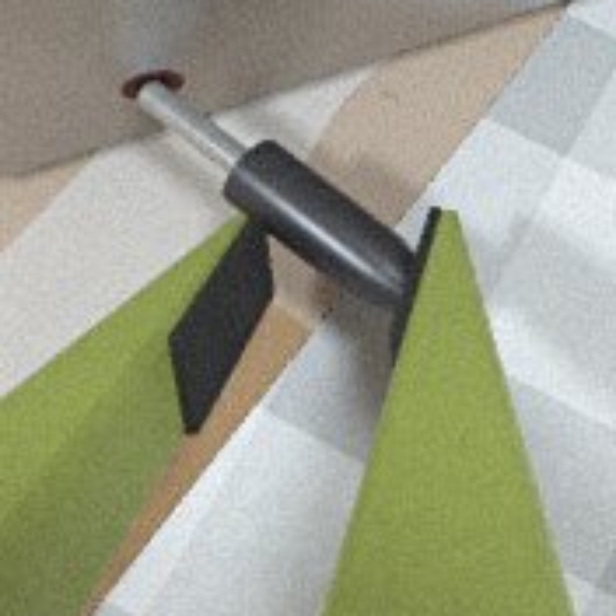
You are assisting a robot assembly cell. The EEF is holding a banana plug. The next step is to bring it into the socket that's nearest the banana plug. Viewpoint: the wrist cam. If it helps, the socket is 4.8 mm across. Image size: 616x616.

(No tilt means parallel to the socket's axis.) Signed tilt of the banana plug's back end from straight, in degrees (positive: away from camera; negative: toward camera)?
-10°

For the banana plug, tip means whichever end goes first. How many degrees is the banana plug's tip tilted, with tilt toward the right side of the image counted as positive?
-32°

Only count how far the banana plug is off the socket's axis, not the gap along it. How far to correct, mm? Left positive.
-0.9 mm

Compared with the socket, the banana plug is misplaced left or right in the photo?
Left
